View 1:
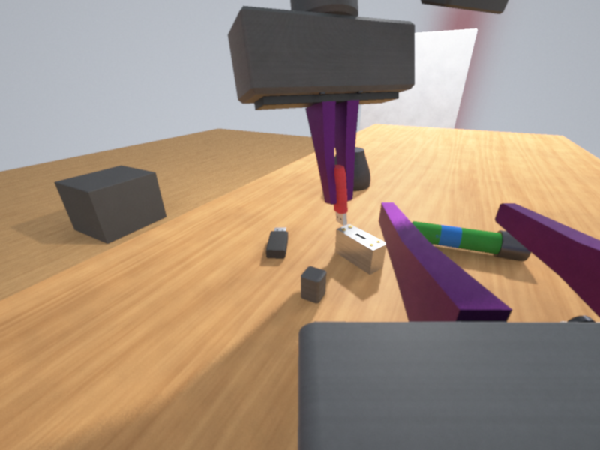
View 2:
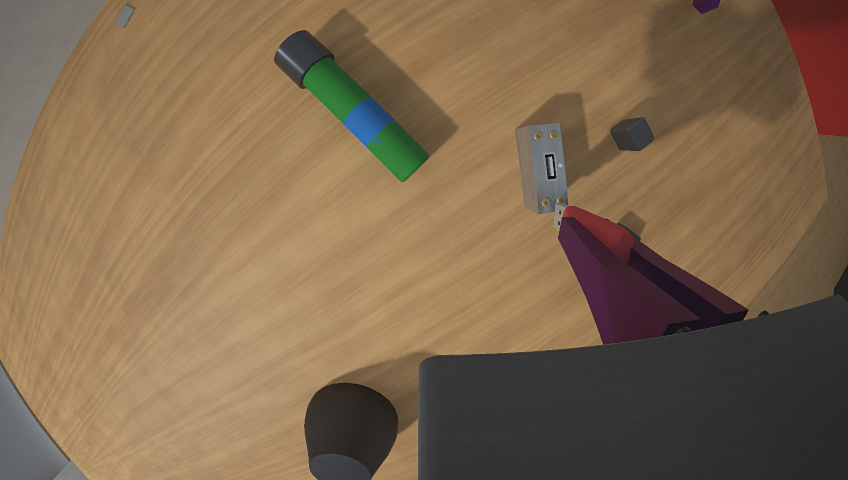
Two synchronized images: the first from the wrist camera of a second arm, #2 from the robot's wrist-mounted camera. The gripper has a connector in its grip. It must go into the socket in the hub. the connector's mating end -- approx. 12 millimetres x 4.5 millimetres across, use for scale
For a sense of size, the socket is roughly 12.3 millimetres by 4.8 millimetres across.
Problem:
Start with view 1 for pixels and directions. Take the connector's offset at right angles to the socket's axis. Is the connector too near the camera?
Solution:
No
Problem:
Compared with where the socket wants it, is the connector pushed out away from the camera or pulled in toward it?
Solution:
Pushed out
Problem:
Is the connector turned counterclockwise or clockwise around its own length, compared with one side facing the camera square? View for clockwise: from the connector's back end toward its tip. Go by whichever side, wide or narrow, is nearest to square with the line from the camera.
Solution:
Counterclockwise
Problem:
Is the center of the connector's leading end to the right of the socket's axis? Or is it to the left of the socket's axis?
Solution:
Left
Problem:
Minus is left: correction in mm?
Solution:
17.5 mm
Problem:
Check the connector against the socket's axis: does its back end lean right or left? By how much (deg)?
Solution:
7 deg left
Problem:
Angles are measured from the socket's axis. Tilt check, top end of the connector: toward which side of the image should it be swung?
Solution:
Right
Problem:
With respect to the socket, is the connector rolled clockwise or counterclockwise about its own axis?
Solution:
Clockwise
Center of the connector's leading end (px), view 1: (341, 222)
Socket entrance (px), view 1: (360, 236)
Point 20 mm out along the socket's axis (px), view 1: (362, 215)
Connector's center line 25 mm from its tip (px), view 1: (339, 197)
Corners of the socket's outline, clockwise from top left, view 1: (353, 234), (357, 232), (367, 238), (363, 240)
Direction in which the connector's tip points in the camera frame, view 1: [0.13, 0.88, 0.46]
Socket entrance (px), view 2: (550, 166)
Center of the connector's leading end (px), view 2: (558, 215)
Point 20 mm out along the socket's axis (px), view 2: (567, 168)
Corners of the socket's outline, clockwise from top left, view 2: (544, 154), (553, 153), (556, 178), (547, 179)
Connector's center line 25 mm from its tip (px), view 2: (584, 228)
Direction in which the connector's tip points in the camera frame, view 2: [-0.11, -0.30, 0.95]
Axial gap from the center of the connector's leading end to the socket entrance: 3.4 mm
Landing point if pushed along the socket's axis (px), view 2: (555, 214)
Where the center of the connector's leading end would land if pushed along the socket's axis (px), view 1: (341, 226)
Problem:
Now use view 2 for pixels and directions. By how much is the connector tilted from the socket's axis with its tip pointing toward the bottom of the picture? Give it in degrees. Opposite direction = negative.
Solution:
-2
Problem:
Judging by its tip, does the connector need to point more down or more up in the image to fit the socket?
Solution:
down
